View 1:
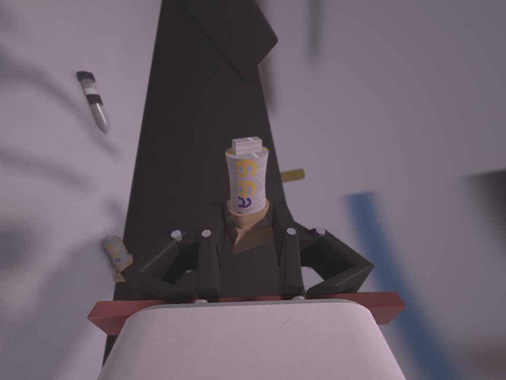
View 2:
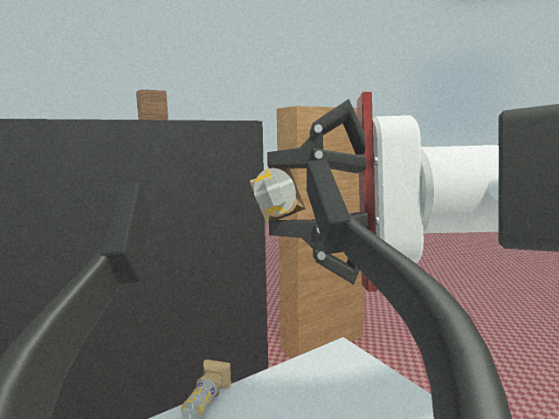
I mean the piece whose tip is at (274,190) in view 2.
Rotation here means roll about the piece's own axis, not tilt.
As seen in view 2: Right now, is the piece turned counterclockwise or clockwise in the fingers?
counterclockwise
